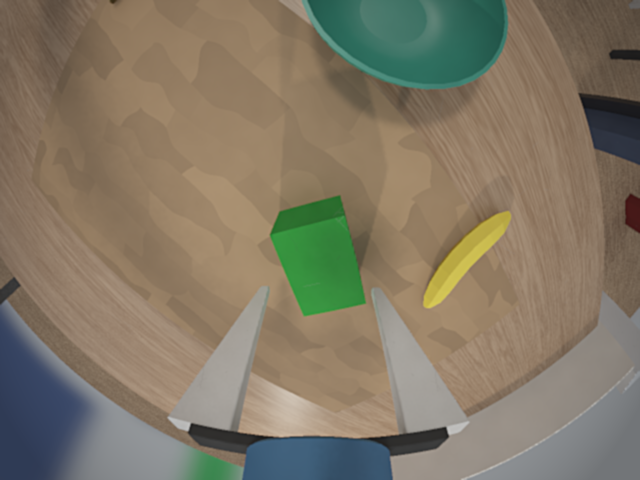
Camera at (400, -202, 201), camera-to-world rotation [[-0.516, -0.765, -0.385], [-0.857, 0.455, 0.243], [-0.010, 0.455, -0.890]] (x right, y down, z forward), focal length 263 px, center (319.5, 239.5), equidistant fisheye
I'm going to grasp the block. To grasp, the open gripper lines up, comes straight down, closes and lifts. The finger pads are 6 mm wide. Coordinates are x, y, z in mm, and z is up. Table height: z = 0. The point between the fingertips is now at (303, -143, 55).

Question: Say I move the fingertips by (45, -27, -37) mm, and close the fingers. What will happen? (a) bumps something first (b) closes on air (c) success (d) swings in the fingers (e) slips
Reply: e

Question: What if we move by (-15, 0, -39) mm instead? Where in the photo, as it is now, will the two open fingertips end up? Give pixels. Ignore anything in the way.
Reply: (287, 272) and (371, 273)

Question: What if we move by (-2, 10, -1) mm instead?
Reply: (260, 294) and (360, 296)
